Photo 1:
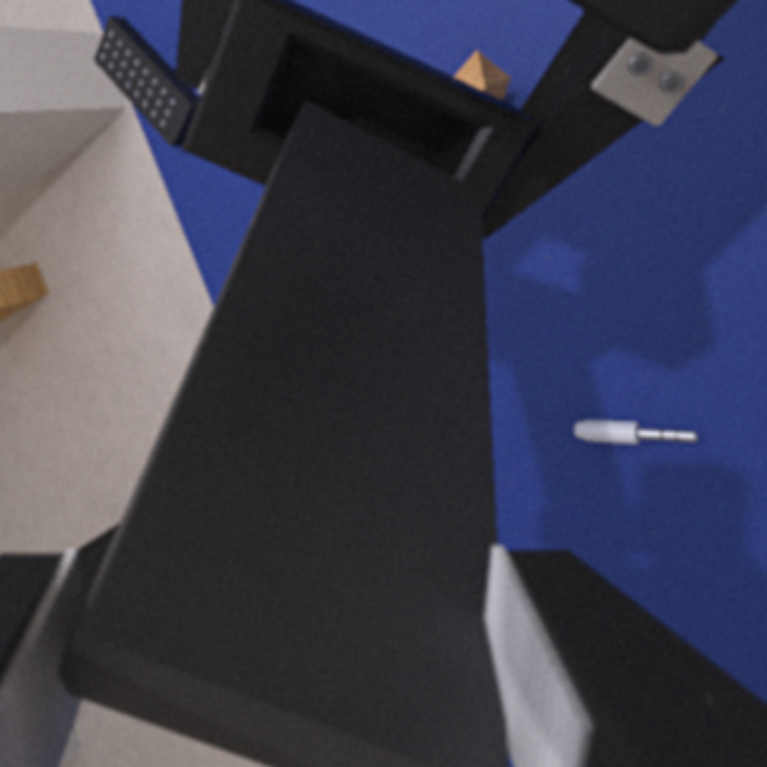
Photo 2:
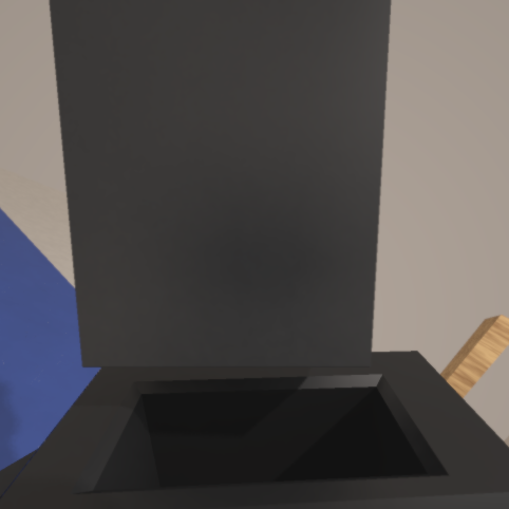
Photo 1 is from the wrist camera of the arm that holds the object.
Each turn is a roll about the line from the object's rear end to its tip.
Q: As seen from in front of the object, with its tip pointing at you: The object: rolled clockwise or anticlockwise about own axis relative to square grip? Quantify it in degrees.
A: Anticlockwise, 23.7 degrees
